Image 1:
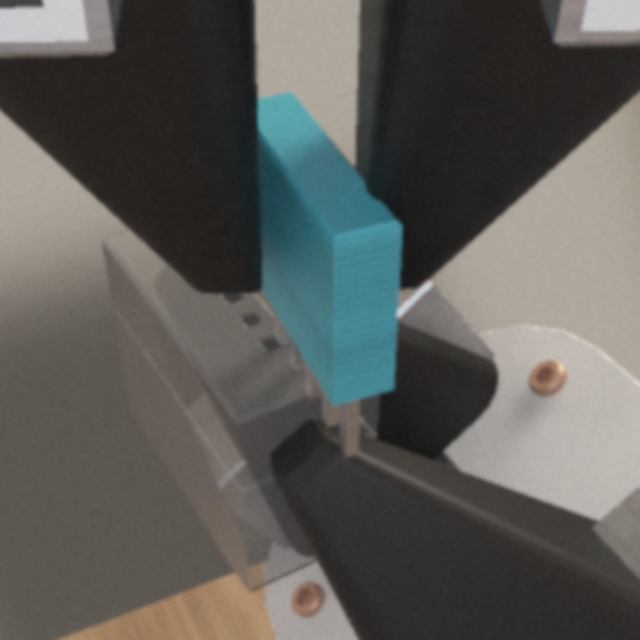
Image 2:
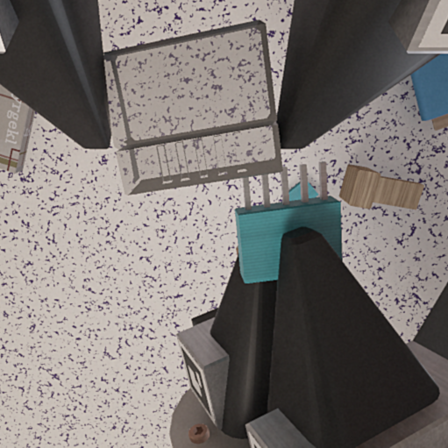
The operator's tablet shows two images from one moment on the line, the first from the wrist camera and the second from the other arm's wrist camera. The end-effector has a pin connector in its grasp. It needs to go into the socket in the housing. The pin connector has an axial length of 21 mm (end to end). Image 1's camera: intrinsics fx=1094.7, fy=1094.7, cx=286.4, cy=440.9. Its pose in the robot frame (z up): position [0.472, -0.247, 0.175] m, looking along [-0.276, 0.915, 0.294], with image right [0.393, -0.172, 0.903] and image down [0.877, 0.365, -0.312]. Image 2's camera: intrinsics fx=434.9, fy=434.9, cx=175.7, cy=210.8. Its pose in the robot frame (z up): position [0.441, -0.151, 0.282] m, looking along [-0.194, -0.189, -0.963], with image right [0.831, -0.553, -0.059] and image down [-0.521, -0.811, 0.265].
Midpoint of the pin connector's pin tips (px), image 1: (314, 392)
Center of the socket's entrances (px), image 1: (232, 295)
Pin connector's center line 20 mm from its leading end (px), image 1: (311, 166)
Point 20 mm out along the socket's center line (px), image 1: (218, 84)
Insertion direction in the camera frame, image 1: [0.02, 0.68, 0.74]
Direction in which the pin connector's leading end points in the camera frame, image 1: [0.03, 0.71, 0.70]
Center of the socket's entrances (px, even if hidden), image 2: (204, 176)
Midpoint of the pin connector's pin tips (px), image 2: (283, 167)
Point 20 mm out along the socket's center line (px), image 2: (220, 274)
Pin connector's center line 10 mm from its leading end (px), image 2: (287, 220)
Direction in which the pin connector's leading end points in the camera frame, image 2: [-0.13, -0.96, -0.26]
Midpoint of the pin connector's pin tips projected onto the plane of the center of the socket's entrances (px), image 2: (283, 164)
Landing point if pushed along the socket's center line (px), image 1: (314, 397)

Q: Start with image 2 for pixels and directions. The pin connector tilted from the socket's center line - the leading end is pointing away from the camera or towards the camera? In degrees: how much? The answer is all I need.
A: Away, 0.8°

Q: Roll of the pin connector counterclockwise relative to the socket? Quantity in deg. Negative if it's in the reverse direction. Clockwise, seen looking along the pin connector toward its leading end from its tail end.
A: -8.6

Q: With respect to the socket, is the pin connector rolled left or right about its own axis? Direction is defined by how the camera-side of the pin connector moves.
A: Right

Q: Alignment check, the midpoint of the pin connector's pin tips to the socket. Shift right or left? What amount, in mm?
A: Left, 14.4 mm

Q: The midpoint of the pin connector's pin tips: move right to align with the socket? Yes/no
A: No

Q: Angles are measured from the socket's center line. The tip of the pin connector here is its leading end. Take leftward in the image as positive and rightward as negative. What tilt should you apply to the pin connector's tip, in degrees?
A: 2.9°

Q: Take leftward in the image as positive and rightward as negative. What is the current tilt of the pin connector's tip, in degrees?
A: -2.9°

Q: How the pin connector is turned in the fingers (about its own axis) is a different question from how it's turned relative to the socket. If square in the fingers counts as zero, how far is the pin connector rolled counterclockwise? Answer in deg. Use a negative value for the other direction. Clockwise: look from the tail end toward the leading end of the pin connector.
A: +19.0

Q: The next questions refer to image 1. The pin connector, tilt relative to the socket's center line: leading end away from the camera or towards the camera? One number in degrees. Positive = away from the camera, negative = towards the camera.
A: -2.9

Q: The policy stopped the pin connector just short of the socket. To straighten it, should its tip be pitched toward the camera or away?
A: Its tip should be pitched away from the camera.
